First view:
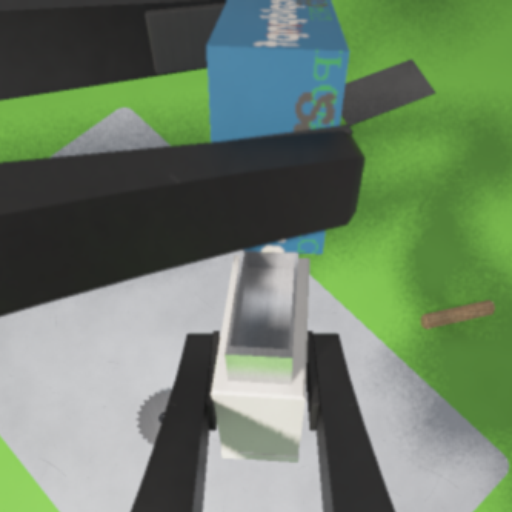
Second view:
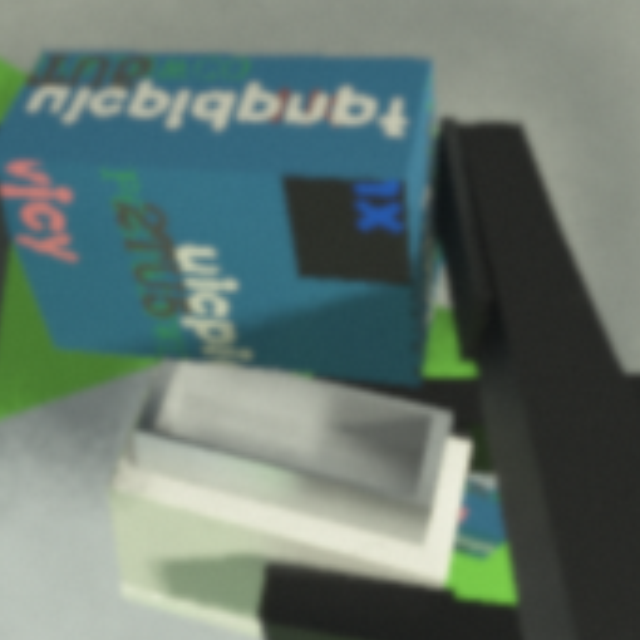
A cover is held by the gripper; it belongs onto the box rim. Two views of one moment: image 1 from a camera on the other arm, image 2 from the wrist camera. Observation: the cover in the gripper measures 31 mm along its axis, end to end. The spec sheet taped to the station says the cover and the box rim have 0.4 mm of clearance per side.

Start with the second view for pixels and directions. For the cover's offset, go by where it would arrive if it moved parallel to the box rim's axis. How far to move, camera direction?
2.4 mm toward the camera.

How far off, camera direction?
2.4 mm too far from the camera.

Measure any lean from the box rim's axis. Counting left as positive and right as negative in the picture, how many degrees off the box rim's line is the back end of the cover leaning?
9°

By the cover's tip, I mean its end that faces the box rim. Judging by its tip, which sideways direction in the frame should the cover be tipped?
Left

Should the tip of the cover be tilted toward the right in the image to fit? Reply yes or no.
no

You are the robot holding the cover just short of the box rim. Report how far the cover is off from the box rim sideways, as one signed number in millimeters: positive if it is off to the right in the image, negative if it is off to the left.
-6.2 mm

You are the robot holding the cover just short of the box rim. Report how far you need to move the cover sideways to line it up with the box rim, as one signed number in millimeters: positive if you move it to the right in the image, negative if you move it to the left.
+6.2 mm

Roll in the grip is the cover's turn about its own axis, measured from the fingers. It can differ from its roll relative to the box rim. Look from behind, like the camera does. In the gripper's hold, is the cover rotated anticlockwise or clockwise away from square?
It's rotated clockwise by 15 degrees.

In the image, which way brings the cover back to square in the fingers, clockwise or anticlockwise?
anticlockwise

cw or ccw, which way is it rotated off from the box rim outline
ccw

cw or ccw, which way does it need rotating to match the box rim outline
cw

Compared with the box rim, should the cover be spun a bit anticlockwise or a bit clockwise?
clockwise

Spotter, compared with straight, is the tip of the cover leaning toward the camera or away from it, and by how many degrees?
Toward the camera, 4°

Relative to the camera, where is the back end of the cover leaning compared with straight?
Away from the camera
